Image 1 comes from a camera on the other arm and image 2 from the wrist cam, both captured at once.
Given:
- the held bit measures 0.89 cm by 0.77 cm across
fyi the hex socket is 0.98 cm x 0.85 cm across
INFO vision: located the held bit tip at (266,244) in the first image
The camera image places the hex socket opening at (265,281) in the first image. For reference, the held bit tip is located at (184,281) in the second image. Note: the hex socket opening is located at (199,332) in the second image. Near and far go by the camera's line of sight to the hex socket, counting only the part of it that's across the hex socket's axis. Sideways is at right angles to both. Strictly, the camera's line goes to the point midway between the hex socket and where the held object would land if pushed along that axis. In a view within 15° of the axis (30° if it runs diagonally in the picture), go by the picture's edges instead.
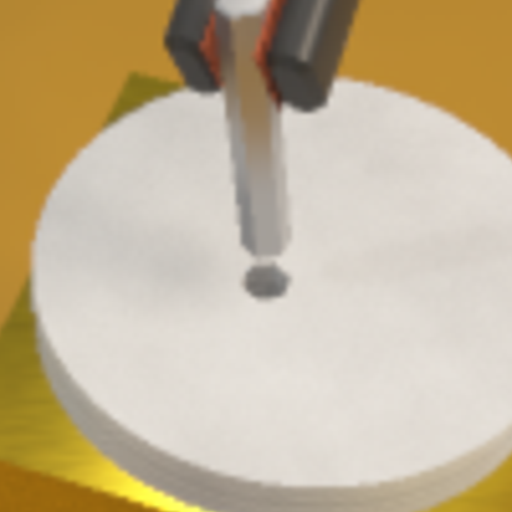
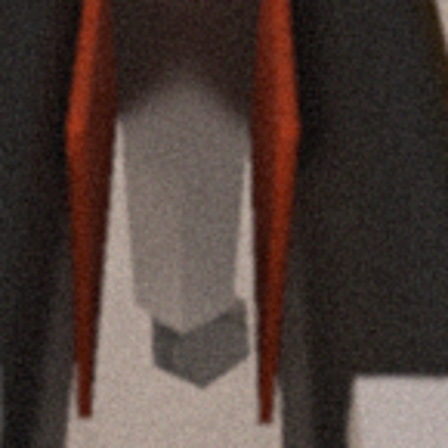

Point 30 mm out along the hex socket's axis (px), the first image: (279,161)
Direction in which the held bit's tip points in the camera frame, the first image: [0.13, 0.54, 0.83]
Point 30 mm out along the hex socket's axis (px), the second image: (136,198)
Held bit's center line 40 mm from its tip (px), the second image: (186,24)
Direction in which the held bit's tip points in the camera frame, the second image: [0.01, 0.55, 0.83]
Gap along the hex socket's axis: 11 mm
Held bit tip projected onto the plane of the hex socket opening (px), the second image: (203,322)
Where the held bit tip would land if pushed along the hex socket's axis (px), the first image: (262,284)
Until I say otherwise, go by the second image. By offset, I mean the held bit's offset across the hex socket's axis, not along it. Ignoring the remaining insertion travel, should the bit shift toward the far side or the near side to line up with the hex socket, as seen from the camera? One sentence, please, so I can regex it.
It should shift toward the near side.
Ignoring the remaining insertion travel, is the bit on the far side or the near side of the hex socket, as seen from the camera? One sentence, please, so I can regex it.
It is on the far side.
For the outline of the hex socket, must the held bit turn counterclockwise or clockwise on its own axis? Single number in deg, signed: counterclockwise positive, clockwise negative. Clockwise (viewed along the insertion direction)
5
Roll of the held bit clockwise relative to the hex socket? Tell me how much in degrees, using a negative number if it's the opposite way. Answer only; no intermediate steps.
5
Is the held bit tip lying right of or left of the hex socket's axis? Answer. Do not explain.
Right
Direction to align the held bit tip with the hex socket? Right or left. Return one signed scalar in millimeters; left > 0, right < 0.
1
